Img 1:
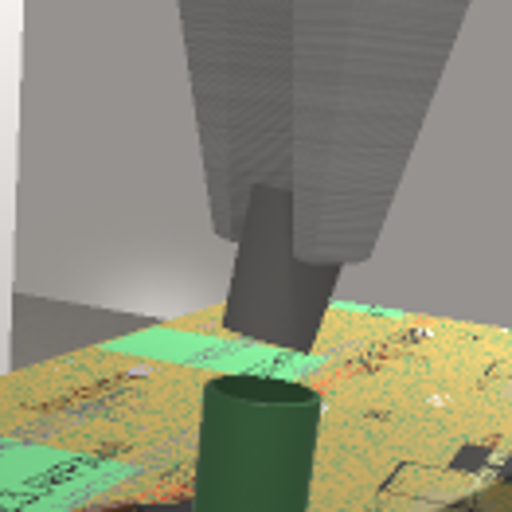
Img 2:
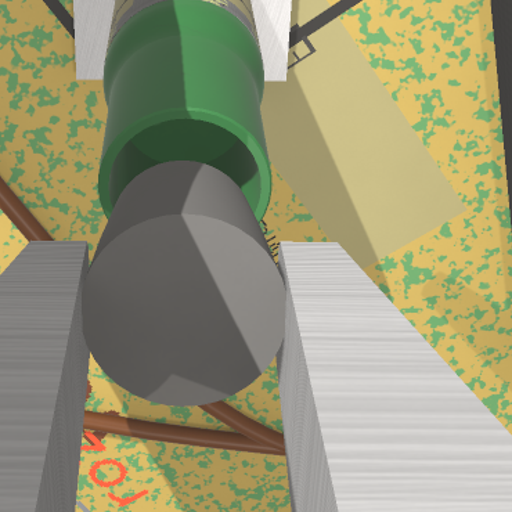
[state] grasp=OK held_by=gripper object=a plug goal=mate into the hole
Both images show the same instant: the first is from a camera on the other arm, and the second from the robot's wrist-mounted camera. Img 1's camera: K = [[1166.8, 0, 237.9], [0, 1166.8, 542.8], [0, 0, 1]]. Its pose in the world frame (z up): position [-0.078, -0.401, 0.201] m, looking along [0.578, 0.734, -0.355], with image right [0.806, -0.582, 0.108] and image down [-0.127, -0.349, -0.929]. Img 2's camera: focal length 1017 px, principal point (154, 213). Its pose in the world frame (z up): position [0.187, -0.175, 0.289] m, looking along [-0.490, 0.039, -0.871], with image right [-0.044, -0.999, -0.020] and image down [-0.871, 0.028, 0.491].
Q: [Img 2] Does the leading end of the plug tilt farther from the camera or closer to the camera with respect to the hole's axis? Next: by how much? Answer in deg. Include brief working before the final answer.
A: If it were straight, the plug would be seen about 30° from end-on
It's seen about 18° from end-on
Its tail end leans 30 - 18 = 12° closer to the camera, so its leading end points farther from the camera
=> 12° farther
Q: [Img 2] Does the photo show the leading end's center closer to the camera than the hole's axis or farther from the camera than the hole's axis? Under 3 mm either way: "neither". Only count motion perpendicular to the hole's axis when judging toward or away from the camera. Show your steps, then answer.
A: Img 2: leading end at (182, 229), hole at (184, 188)
Img 1: leading end at (265, 339), hole at (263, 389)
Let g be the gap along the axis, d the offset away from img 2's camera, and s the offset to the right in img 2
s ≈ -0.5 mm
In img 2 it looks 6.7 mm out along the axis: 0.47 g + 0.88 d = 6.7
In img 1 it looks 12.4 mm out along the axis: 0.97 g - 0.14 d - 0.18 s = 12.4
Solving: g = 12.8 mm, d = 0.8 mm
=> neither
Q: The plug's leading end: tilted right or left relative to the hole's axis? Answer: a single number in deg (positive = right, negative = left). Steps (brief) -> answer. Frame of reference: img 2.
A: Leading end at (182, 229)
30 mm back along its center line: (183, 298)
If it were straight, that would be at (182, 339)
The difference has a component of 0.9 px right
At about 7.31 px/mm, that's 0.9 / 7.31 = 0.1 mm
Its tail end leans asin(0.1 / 30) = 0° that way
=> 0
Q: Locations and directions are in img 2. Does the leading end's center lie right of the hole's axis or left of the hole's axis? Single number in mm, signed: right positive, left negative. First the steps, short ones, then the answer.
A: Leading end at (182, 229), hole at (184, 188)
Gap along the axis ≈ 12.7 mm
Pushed straight in, it lands at (181, 192)
Its miss has a component of 2.9 px left
Scale that way ≈ 5.73 px/mm
Offset = 2.9 / 5.73 = 0.5 mm
=> -0.5
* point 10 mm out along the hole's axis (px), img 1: (268, 350)
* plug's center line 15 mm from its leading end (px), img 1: (283, 280)
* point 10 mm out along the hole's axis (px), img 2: (185, 216)
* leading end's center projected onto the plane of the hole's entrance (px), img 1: (259, 389)
